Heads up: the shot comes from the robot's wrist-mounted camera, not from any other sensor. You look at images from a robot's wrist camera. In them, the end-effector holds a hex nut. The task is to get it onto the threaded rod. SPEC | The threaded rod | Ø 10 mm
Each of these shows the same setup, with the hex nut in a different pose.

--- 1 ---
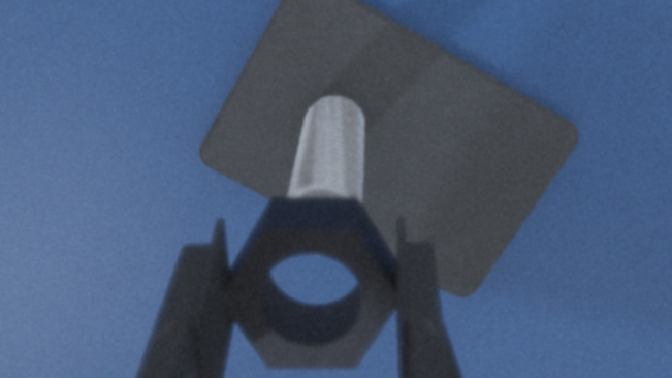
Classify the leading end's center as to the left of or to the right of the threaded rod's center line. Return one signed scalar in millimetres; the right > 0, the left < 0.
0.0
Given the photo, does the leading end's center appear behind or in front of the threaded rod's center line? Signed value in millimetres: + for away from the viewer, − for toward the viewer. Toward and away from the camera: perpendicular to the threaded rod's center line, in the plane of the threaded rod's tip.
0.0
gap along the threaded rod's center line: 10.4 mm

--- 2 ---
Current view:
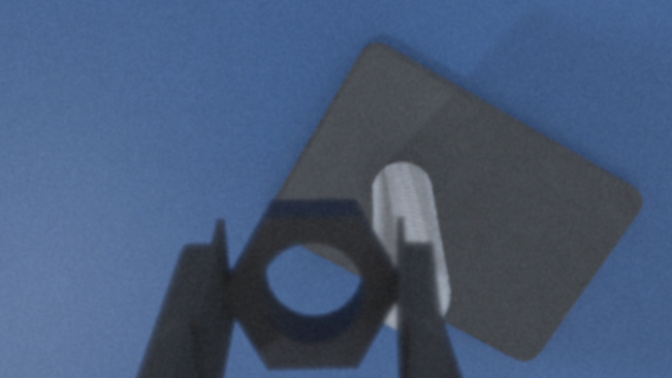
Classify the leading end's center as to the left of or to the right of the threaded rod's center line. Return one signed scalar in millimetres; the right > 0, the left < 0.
-11.4
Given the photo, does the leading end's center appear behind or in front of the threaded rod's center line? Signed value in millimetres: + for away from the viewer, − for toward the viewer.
-8.2
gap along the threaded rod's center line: 9.0 mm

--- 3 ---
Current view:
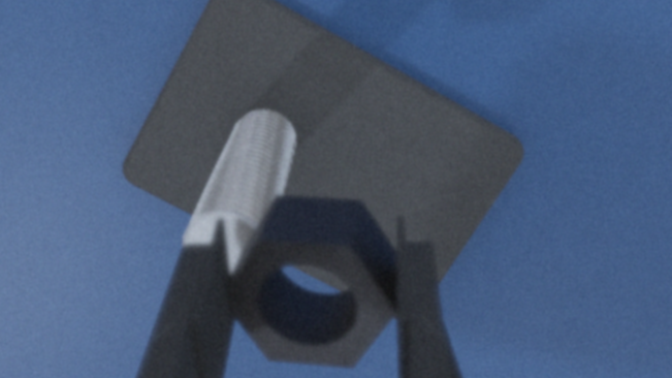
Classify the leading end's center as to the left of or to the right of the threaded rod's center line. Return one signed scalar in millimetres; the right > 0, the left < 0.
10.8
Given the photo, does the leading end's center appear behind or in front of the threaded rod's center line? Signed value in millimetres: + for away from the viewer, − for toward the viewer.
-3.2
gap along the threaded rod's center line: 2.1 mm

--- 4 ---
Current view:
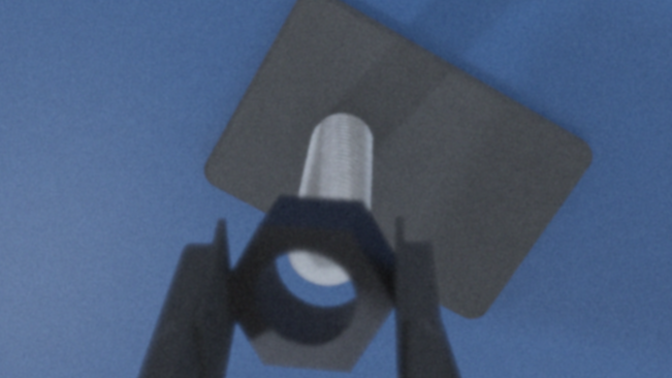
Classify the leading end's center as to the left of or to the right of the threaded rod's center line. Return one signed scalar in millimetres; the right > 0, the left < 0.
-0.3
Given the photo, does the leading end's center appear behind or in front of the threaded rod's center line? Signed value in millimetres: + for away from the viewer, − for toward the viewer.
-1.7
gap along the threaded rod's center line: 6.5 mm

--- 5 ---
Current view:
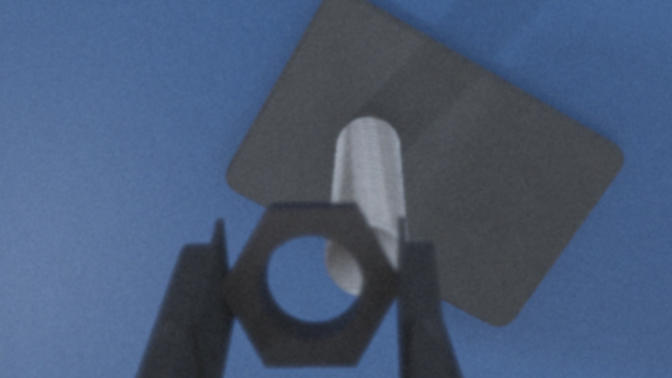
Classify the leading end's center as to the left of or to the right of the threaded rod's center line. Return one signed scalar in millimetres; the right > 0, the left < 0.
-5.6
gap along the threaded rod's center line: 3.2 mm

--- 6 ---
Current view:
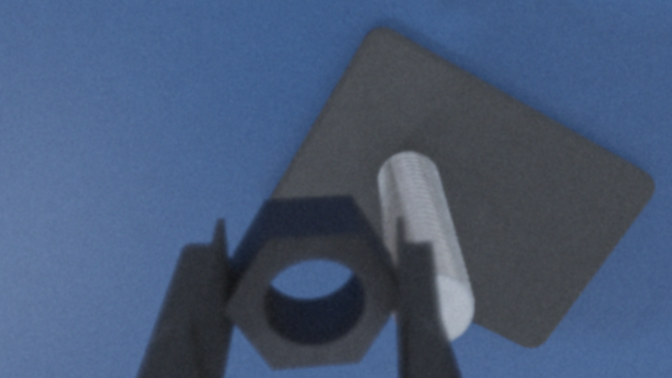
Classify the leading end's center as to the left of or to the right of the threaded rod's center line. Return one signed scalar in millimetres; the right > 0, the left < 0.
-13.7
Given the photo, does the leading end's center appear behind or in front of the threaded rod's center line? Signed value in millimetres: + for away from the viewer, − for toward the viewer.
-9.6
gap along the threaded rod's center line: 2.3 mm

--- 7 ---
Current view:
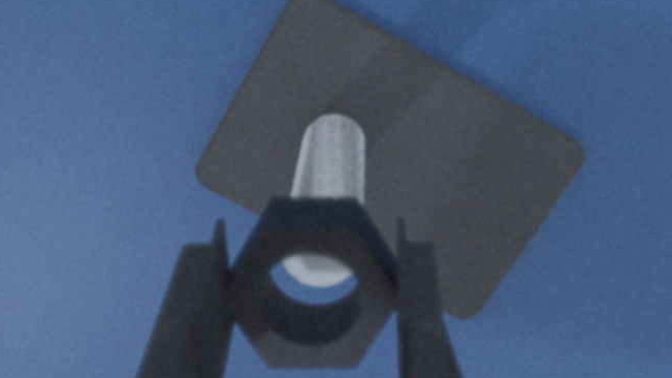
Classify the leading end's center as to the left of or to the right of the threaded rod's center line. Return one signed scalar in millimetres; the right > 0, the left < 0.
-0.3
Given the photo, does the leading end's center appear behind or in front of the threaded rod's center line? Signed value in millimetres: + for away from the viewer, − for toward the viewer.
-1.7
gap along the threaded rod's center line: 5.8 mm

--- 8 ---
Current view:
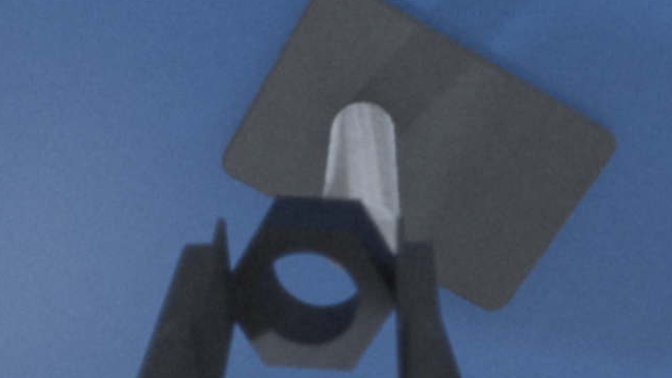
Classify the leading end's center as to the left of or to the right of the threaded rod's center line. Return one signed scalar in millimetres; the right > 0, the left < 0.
-4.1
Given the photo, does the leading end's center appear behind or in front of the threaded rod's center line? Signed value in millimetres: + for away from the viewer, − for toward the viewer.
1.0
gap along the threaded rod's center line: 4.8 mm
